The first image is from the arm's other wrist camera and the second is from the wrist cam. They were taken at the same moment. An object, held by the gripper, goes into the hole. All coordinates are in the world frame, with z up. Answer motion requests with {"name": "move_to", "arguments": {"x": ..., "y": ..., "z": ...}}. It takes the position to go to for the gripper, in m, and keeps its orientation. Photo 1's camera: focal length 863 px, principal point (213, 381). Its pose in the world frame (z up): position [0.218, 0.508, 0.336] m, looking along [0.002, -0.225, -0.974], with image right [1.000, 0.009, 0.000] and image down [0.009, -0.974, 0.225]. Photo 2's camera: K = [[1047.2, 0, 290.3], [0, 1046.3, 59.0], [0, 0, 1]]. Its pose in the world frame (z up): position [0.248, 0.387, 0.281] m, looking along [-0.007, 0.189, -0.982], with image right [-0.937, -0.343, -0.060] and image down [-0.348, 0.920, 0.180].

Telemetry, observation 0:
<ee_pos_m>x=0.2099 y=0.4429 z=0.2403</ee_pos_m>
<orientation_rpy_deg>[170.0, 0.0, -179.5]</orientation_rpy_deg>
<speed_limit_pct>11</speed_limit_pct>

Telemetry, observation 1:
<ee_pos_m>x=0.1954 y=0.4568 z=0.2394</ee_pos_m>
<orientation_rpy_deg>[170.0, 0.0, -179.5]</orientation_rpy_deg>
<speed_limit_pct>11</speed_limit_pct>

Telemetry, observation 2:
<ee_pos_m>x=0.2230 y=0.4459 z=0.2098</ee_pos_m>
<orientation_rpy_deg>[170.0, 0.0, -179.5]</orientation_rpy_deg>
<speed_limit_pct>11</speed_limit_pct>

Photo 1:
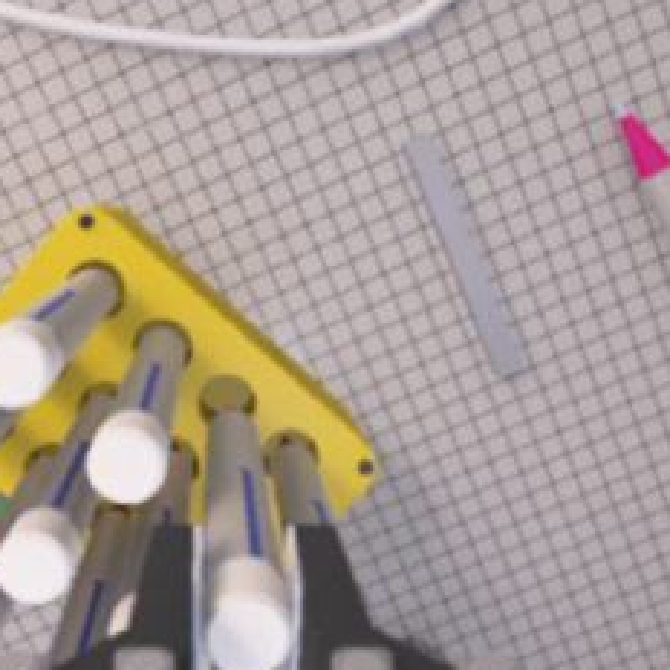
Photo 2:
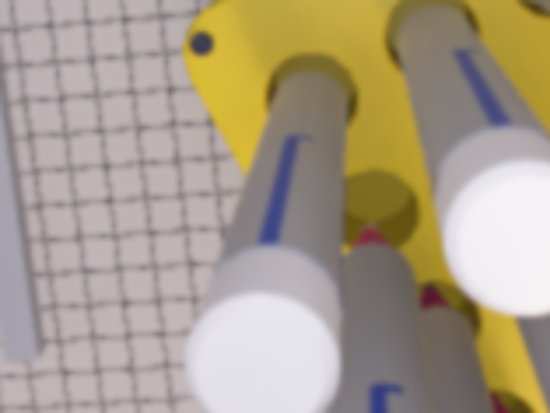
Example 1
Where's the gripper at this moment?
x=0.2230 y=0.4459 z=0.2098

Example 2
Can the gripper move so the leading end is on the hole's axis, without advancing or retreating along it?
{"name": "move_to", "arguments": {"x": 0.2223, "y": 0.4455, "z": 0.2098}}

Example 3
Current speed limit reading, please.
11%
